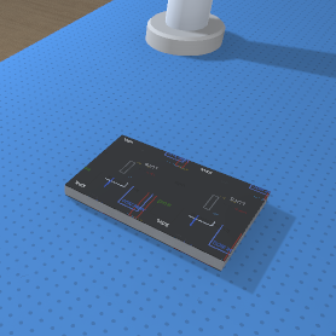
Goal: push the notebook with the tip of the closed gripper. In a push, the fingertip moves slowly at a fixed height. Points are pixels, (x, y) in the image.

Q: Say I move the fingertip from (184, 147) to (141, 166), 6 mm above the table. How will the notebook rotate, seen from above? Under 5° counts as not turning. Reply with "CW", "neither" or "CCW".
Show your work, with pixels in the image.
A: In the image, it goes mostly left.
The center of mass is at (164, 193).
The push's line passes above the center of mass.
Pushing left, above the center of mass, turns it counterclockwise.
Answer: CCW
